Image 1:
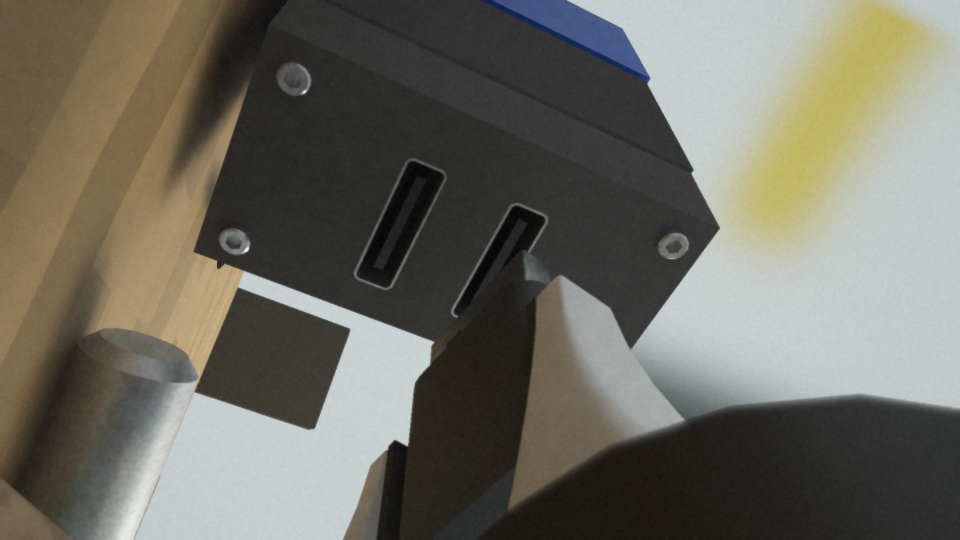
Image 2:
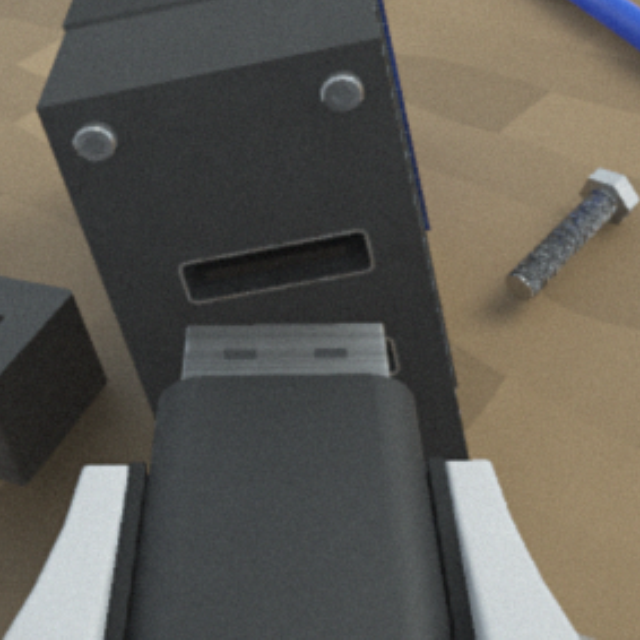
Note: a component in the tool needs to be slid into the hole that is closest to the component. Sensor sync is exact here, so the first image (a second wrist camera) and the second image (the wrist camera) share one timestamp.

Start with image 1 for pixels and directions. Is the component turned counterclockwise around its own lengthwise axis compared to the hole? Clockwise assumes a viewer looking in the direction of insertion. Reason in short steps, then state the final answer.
Across its tip, its midline runs from (474, 298) to (501, 316)
Matched to the hole, that would run from (472, 301) to (503, 313)
So it's rolled about 12° clockwise
Final answer: No
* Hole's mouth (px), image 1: (497, 267)
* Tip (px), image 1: (488, 307)
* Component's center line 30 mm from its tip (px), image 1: (491, 453)
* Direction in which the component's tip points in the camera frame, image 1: [0.00, -0.54, 0.84]
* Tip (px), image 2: (285, 340)
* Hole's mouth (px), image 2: (276, 267)
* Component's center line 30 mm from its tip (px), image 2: (288, 572)
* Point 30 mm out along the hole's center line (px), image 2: (277, 459)
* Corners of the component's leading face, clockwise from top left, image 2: (186, 324), (383, 321), (382, 357), (188, 359)
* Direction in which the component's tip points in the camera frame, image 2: [-0.01, -0.45, 0.89]
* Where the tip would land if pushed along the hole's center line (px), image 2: (284, 276)
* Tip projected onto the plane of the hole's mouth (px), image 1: (487, 266)
